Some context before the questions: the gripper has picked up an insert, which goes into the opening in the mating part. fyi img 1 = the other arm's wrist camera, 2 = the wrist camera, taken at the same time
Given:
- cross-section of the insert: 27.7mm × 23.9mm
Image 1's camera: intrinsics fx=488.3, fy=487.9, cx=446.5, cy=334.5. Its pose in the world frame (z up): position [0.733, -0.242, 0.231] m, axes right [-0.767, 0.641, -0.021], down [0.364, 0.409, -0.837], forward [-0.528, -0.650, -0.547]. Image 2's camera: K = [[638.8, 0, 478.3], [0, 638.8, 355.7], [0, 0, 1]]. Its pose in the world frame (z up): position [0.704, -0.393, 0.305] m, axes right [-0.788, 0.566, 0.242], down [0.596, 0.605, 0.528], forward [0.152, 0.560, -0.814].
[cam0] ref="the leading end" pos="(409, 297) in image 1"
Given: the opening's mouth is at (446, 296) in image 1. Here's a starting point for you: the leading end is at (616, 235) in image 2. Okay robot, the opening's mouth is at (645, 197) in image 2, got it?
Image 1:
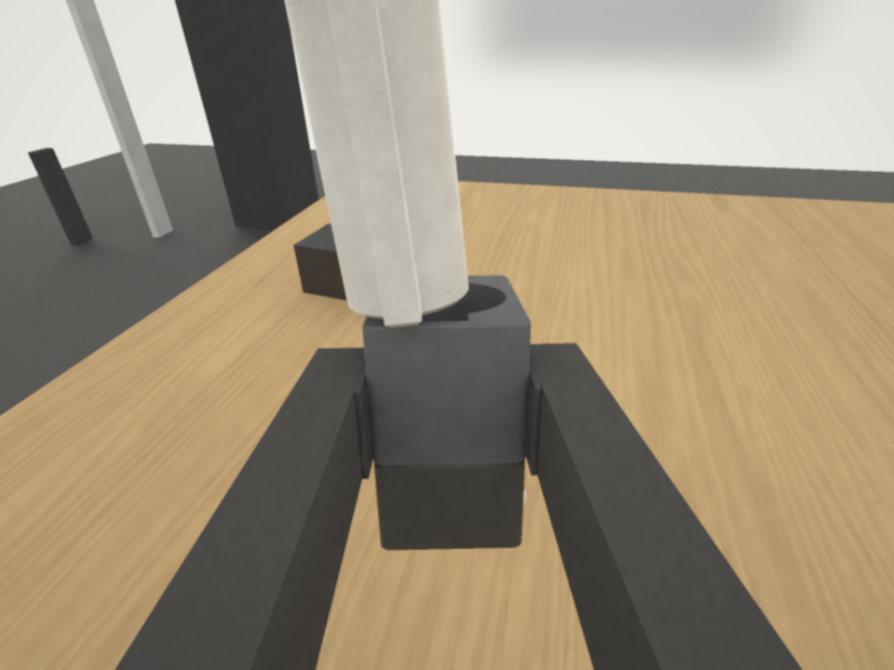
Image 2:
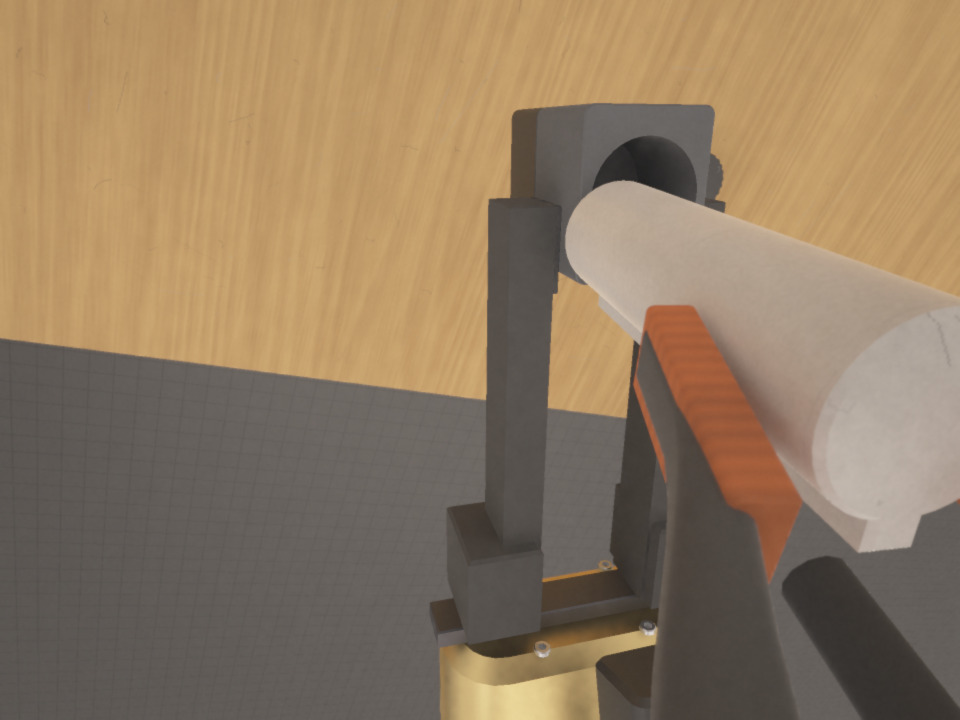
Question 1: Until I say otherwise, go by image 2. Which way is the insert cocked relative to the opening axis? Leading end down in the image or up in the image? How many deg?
5° up
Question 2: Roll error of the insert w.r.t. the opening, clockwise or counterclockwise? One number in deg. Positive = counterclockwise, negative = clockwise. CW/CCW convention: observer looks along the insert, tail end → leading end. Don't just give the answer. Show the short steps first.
Across its leading end, its midline runs from (611, 292) to (622, 175)
Matched to the opening, that would run from (610, 292) to (622, 175)
So it's rolled about 0°
Answer: 0
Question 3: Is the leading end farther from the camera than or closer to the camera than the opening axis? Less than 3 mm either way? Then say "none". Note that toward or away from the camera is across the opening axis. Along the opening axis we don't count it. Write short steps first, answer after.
Image 2: leading end at (616, 235), opening at (645, 197)
Image 1: leading end at (409, 297), opening at (446, 296)
Let g be the gap along the axis, d the offset away from image 2's camera, and s the offset downward in image 2
s ≈ 9.6 mm
In image 2 it looks -3.9 mm out along the axis: 0.49 g + 0.87 d - 0.06 s = -3.9
In image 1 it looks 0.0 mm out along the axis: 0.96 g - 0.07 d - 0.26 s = 0.0
Solving: g = 2.2 mm, d = -5.1 mm
Answer: closer
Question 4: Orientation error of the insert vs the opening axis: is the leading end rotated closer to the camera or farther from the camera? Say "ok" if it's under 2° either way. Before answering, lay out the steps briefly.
Leading end at (616, 235)
50 mm back along its center line: (735, 307)
If it were straight, that would be at (767, 287)
The difference has a component of 21.6 px closer to the camera
At about 5.51 px/mm, that's 21.6 / 5.51 = 3.9 mm
Its tail end leans asin(3.9 / 50) = 4° that way, so its leading end points farther from the camera
Answer: farther
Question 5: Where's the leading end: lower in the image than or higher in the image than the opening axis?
lower
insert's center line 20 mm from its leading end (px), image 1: (393, 194)
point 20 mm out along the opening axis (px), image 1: (444, 200)
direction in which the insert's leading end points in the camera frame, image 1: [0.11, 0.91, 0.40]
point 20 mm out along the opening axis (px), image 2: (695, 207)
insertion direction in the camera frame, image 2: [-0.25, -0.33, 0.91]
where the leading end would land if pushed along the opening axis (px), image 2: (612, 234)
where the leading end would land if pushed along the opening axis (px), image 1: (409, 308)
